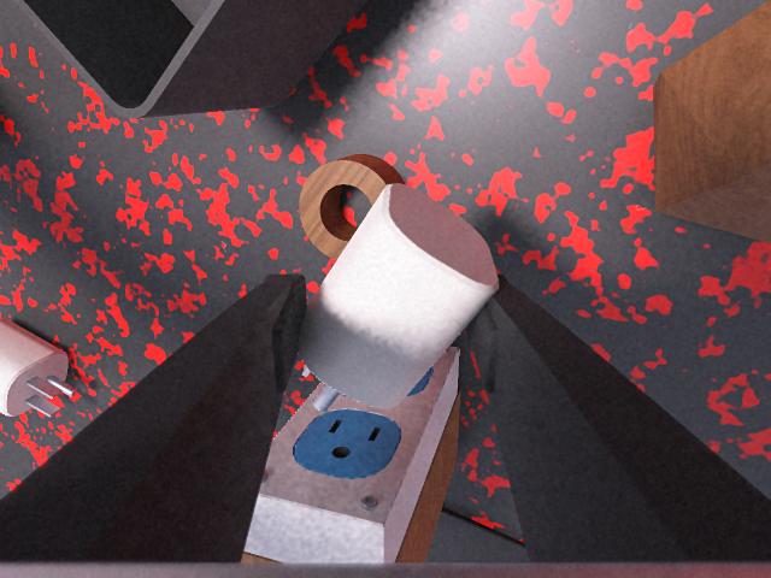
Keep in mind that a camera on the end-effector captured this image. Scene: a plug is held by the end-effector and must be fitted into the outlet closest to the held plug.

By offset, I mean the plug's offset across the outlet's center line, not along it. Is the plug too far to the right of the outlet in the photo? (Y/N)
N

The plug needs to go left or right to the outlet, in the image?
Right

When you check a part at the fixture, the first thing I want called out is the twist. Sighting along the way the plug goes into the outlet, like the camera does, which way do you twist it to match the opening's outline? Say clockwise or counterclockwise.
clockwise

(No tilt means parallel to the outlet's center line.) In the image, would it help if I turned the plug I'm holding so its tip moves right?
Yes

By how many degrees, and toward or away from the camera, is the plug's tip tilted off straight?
14 degrees, away from the camera.

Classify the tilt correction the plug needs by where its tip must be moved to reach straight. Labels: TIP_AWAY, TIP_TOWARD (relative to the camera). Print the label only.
TIP_TOWARD

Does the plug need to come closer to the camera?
No.
